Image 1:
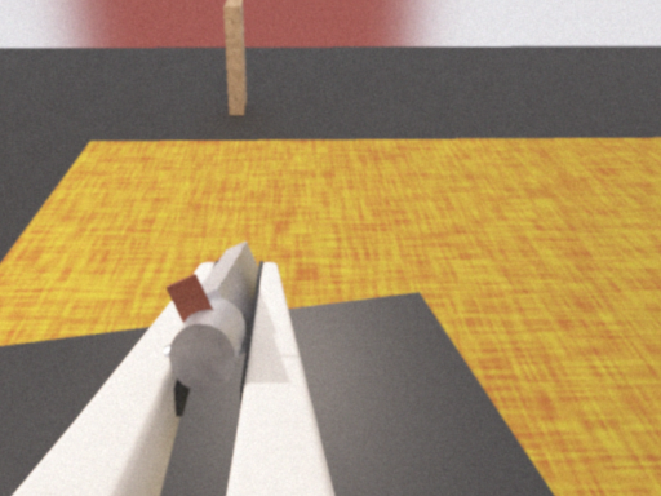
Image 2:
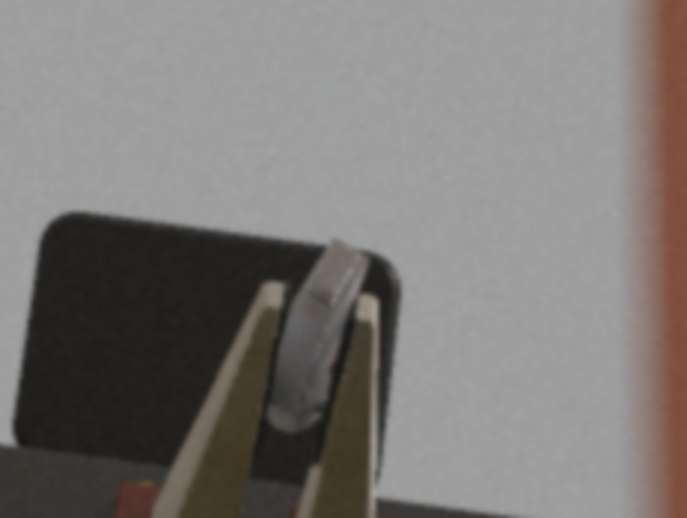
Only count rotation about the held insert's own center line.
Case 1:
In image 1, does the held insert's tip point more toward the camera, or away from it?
Away
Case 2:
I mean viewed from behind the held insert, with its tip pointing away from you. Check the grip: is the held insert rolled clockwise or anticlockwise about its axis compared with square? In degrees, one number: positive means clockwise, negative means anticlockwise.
-24.4
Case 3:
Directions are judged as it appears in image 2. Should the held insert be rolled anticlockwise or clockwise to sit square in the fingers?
Anticlockwise
